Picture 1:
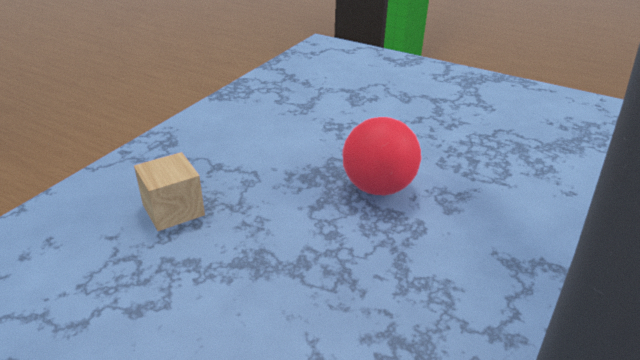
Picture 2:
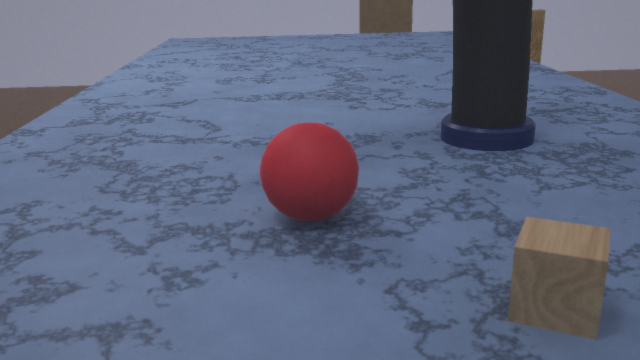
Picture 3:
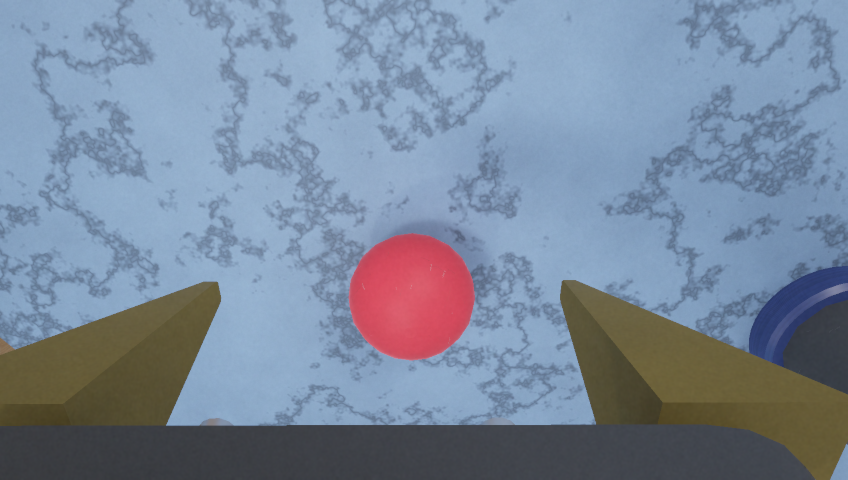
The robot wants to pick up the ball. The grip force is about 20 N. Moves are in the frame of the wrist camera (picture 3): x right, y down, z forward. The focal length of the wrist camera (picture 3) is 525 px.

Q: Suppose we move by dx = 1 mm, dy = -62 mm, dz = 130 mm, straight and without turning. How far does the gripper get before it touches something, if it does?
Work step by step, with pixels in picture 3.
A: Path of the gripper's tip: (389, 289) to (408, 134)
Height above the table: 172 mm to 28 mm
Nothing is in the way.
Answer: All the way
